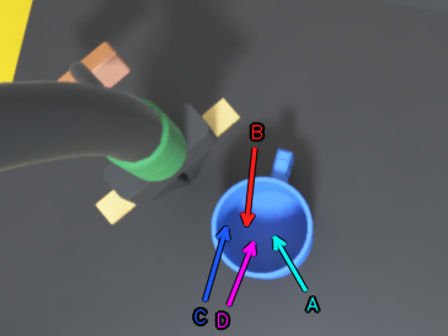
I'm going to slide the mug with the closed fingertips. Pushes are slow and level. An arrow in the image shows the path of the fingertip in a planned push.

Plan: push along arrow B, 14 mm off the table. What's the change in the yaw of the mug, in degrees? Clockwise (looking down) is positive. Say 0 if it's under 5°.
-33
